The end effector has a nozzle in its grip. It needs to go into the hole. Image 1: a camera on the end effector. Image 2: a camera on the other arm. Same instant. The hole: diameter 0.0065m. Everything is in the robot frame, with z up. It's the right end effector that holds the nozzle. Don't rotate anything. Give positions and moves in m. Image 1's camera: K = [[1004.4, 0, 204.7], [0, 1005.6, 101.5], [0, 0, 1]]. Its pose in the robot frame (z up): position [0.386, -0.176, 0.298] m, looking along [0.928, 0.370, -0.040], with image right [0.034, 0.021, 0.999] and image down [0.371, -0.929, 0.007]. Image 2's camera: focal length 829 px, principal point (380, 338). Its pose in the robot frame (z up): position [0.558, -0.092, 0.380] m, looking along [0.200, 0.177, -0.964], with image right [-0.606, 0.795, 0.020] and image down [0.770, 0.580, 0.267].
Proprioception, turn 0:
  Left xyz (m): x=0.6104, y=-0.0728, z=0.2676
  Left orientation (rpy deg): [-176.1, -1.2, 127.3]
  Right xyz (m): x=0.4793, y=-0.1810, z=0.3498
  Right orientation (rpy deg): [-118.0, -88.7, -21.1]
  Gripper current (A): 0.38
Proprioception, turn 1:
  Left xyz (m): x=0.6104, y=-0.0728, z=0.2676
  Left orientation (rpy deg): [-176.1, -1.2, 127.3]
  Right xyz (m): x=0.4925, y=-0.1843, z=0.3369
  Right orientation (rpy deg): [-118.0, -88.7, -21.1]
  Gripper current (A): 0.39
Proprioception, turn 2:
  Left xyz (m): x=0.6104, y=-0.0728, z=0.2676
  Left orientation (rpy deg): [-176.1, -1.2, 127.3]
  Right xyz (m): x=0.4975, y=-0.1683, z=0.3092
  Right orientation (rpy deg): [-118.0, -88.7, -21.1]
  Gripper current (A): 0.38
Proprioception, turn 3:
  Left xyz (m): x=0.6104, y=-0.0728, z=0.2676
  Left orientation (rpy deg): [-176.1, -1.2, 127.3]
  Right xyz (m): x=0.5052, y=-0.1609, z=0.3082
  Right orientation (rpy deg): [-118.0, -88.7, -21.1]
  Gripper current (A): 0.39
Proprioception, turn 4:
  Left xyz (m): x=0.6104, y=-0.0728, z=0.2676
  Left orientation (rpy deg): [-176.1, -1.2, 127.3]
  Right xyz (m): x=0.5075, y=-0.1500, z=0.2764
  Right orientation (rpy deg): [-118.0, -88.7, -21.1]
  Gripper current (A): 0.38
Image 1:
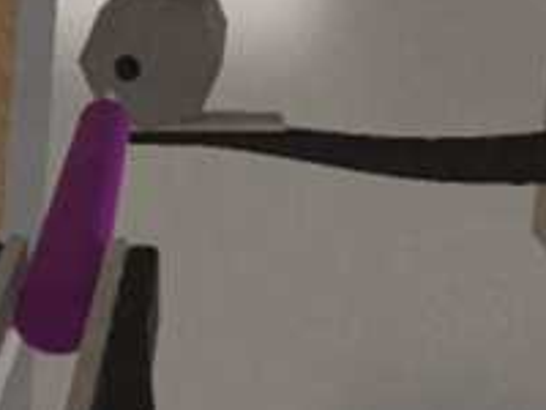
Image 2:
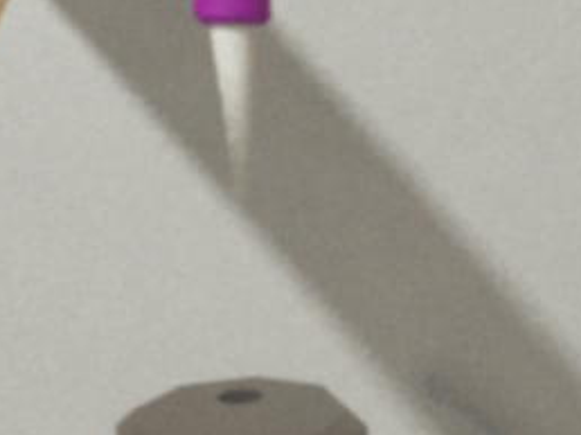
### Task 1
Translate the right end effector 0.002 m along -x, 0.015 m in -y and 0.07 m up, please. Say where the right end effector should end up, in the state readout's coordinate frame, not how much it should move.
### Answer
x=0.5055, y=-0.1650, z=0.3464
